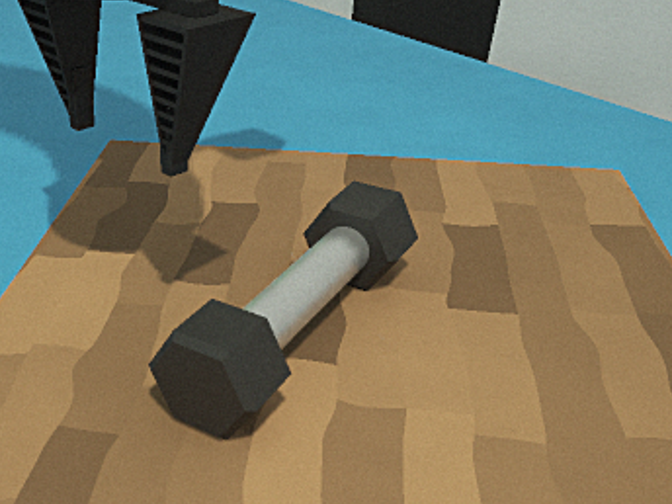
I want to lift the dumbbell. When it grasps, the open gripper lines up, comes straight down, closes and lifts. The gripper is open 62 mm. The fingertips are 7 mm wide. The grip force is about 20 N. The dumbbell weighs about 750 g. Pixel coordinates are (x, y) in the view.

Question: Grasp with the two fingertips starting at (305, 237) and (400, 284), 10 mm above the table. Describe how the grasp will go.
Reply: It swings in the fingers, since they grip too far from its center of mass.
